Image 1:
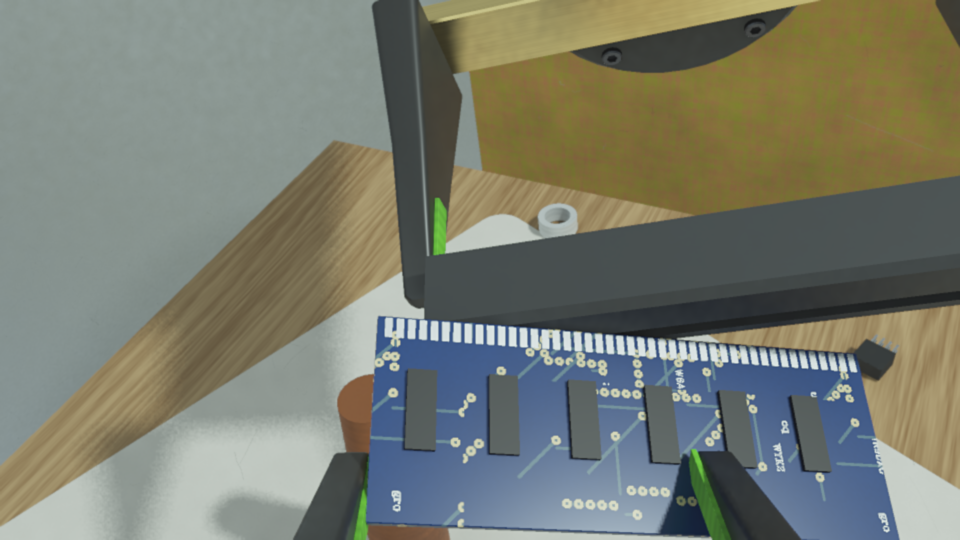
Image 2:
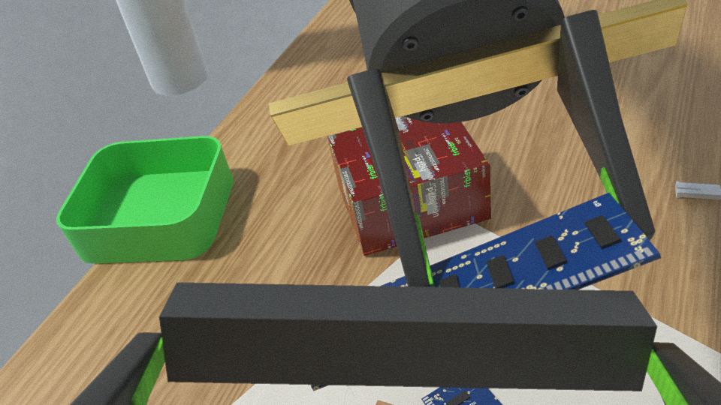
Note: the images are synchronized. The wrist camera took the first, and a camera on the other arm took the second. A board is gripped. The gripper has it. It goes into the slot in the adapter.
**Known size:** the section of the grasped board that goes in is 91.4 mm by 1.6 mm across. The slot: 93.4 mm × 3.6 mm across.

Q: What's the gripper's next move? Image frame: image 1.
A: Turn the board 27 degrees anticlockwise, as seen from its back end. Move the board 15.3 mm to the right and 0.7 mm nearer to the camera. Then slide it straight in.
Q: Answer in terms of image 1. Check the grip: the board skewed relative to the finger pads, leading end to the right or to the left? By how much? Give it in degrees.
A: 0 degrees
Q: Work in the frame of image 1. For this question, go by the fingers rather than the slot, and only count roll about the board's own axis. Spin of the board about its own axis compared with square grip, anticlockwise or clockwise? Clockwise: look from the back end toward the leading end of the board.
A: Clockwise
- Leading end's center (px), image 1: (626, 336)
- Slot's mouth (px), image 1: (712, 325)
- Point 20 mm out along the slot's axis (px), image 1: (728, 432)
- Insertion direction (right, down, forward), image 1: [-0.01, -0.87, 0.49]
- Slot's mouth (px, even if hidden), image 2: (414, 325)
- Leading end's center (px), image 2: (477, 326)
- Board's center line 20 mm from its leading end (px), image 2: (466, 283)
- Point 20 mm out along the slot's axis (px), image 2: (410, 282)
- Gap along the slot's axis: 0.2 mm
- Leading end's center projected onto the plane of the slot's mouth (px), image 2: (477, 326)
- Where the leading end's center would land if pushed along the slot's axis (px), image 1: (626, 335)
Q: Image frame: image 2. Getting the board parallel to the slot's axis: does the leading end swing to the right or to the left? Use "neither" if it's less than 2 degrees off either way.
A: neither
